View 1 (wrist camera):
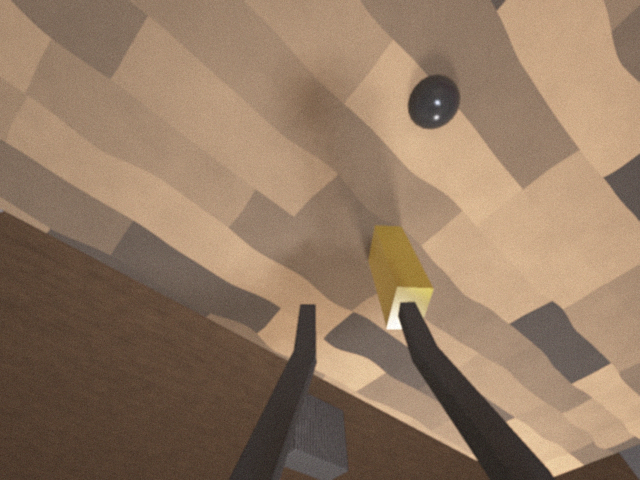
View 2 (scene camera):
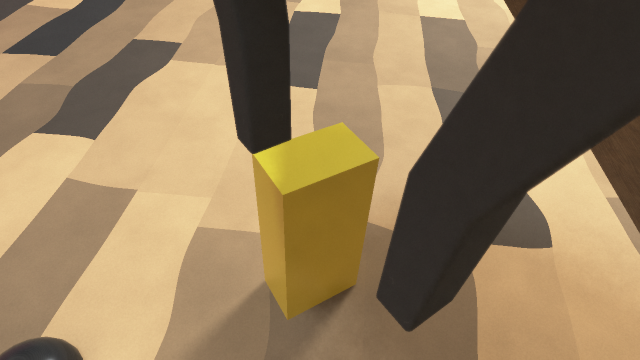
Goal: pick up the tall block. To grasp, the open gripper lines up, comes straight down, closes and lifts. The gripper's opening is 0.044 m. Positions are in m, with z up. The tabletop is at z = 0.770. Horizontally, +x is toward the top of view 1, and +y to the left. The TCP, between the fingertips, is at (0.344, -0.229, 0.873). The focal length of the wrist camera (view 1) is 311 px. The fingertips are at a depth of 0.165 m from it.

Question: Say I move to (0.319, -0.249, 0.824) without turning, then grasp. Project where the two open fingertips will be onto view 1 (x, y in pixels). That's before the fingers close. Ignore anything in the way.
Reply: (342, 286) and (404, 285)

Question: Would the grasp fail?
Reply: Yes

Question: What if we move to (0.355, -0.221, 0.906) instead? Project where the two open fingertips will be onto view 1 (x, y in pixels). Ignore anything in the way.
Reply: (296, 349) and (400, 346)

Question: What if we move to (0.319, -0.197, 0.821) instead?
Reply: (269, 285) and (331, 284)
